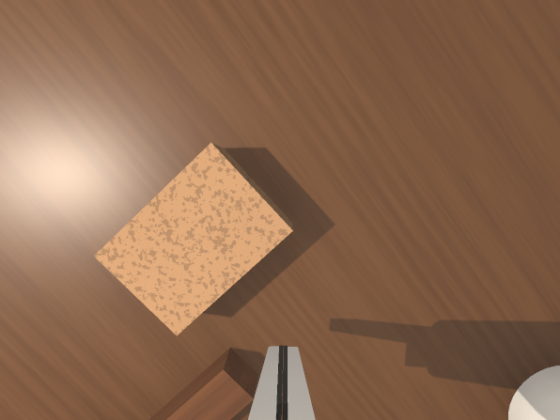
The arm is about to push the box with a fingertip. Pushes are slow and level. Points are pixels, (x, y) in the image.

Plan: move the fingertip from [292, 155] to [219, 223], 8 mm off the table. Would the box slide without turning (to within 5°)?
Yes
